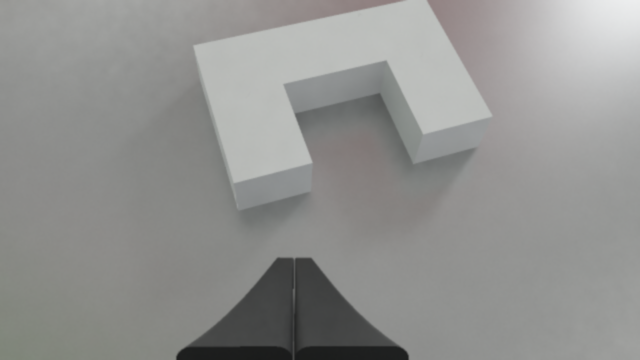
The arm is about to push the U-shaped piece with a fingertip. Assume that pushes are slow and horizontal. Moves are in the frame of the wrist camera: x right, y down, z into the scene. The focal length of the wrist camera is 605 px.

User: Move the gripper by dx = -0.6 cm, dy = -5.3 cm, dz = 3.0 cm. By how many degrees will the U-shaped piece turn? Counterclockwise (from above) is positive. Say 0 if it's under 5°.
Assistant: -24

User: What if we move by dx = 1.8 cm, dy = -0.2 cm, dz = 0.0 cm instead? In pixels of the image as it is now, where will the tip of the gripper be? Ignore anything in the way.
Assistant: [356, 264]
